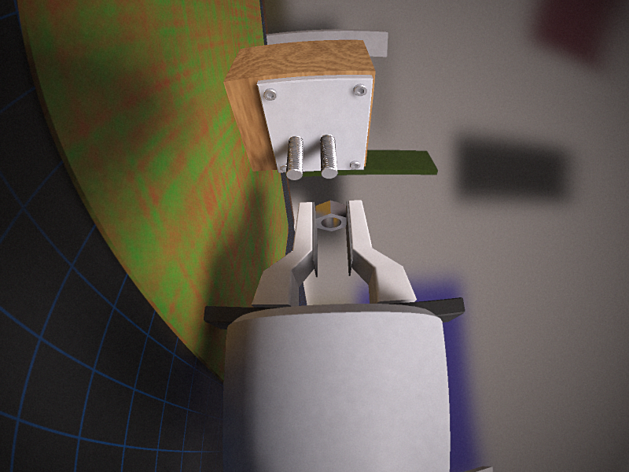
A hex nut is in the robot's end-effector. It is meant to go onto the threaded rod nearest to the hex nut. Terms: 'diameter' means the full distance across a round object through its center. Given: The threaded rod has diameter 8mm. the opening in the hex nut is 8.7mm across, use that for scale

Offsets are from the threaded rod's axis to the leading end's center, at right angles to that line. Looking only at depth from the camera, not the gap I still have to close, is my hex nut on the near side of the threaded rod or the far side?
It's on the far side.

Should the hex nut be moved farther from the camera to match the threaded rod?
No
